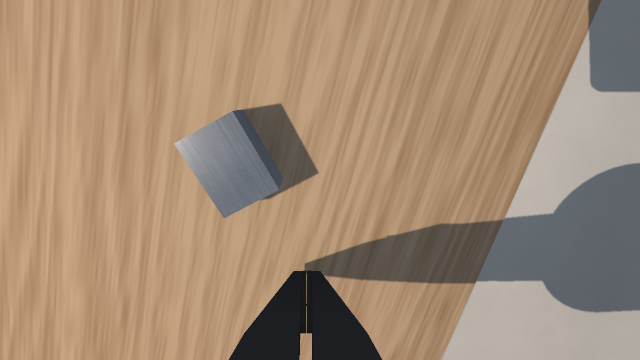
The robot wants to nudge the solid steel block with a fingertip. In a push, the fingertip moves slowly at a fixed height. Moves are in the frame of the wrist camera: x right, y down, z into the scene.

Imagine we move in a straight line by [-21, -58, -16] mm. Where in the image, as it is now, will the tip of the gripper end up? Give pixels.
[258, 154]

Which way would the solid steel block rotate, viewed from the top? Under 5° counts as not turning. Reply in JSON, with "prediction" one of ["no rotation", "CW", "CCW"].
{"prediction": "CCW"}
